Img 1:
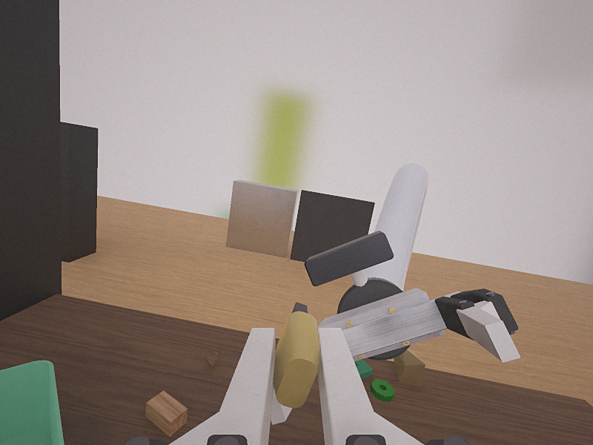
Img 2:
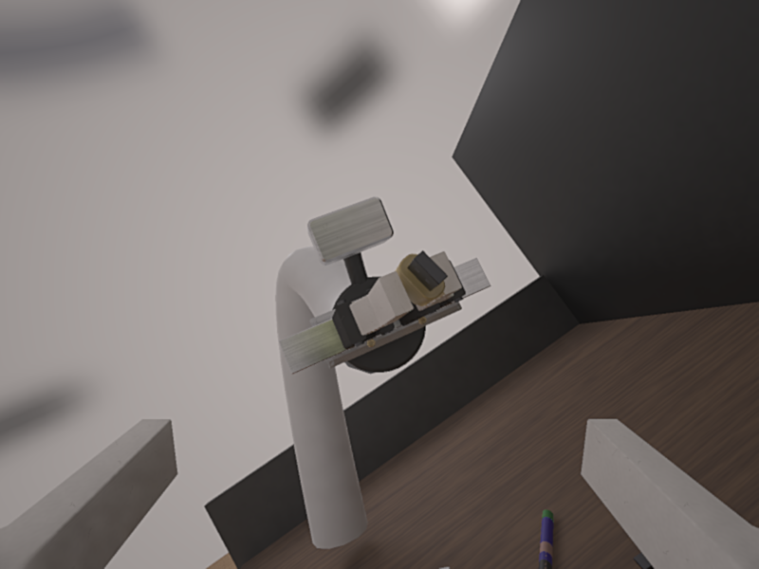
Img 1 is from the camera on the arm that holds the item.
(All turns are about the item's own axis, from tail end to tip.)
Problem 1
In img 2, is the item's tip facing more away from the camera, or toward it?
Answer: Toward
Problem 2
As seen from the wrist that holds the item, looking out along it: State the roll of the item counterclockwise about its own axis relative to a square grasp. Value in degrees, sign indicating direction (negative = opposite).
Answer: -20
